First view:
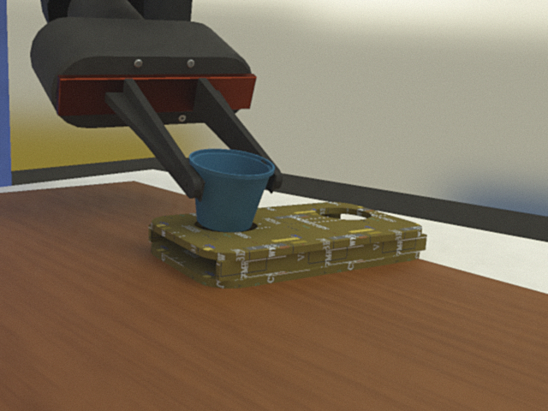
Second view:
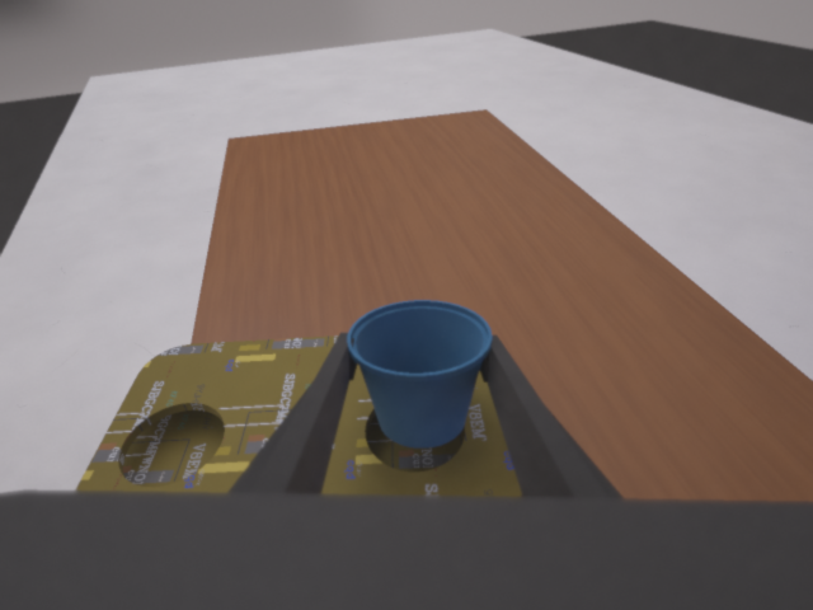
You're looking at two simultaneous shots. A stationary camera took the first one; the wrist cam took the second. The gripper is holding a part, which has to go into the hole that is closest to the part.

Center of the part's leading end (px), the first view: [224, 221]
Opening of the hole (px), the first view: [226, 224]
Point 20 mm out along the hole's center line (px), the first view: [227, 188]
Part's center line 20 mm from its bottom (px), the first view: [228, 186]
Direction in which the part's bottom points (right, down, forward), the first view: [-0.15, 0.93, 0.34]
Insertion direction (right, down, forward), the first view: [-0.05, 0.98, 0.20]
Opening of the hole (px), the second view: [414, 427]
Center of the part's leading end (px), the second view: [422, 417]
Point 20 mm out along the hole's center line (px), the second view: [413, 387]
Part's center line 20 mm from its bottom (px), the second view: [420, 368]
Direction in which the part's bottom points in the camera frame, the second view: [0.04, 0.88, 0.47]
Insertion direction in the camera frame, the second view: [0.04, 0.79, 0.61]
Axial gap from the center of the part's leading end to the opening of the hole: 2.7 mm
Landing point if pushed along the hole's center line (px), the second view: [422, 422]
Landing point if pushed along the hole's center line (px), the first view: [223, 226]
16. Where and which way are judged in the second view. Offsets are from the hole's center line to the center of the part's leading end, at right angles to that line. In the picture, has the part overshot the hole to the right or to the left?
It has overshot to the right.
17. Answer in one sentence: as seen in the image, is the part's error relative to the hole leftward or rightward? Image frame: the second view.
Its error is rightward.
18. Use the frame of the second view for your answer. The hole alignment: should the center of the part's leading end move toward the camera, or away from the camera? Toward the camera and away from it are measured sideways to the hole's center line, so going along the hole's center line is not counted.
Toward
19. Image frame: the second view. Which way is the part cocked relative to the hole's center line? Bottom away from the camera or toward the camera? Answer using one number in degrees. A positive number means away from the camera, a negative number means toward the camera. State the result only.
-10
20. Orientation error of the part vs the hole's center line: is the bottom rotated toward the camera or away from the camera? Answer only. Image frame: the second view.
Toward
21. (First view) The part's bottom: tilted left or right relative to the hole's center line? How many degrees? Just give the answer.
Left, 5°
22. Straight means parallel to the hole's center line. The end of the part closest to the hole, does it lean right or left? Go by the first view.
It leans left.
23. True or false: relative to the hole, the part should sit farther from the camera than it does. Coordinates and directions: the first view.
True
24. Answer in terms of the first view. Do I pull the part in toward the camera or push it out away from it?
Push it out away from the camera, 3.3 mm.
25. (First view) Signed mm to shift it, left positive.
-1.2 mm
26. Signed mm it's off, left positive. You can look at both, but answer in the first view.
1.2 mm
